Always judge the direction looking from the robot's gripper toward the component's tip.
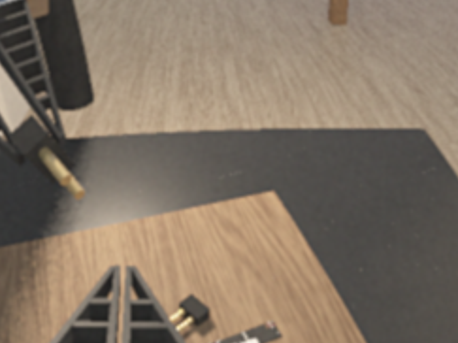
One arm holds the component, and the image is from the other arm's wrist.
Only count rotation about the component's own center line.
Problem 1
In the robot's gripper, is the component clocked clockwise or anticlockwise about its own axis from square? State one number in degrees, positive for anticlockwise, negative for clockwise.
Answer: -22.7

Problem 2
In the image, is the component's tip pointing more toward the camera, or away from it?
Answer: toward

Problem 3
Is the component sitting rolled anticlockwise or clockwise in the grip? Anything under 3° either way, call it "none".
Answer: clockwise
